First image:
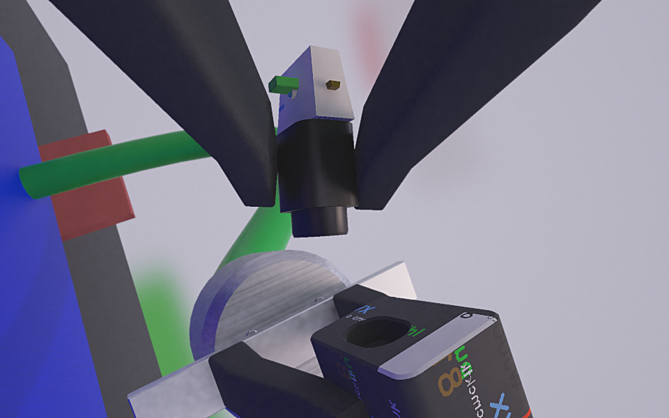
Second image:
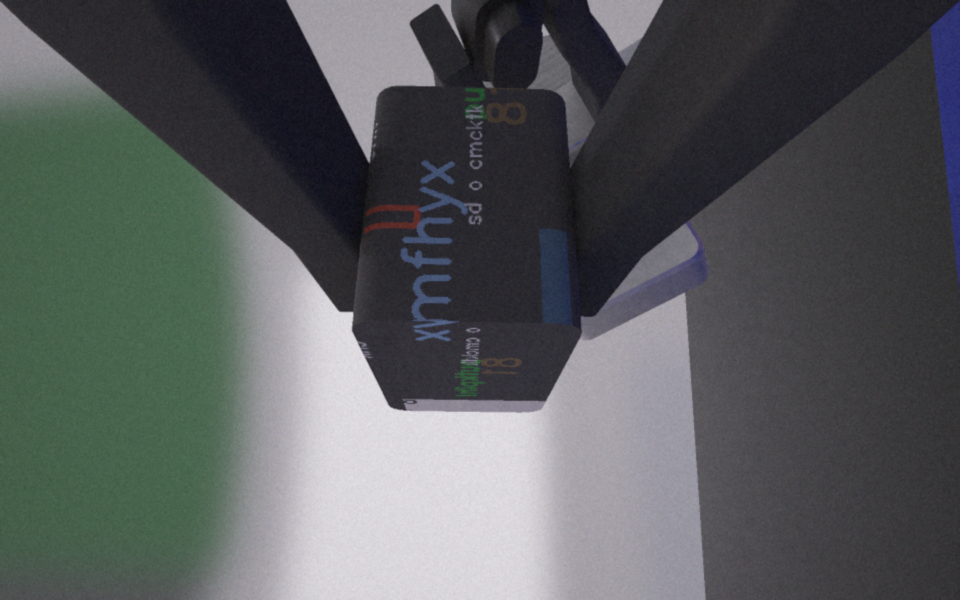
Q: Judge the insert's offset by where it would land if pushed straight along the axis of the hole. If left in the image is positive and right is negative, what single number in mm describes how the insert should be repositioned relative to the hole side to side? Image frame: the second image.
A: +5.6 mm
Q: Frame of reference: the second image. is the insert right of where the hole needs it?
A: yes
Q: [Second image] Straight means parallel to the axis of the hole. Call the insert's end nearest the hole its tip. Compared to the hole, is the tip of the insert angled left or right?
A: Right.
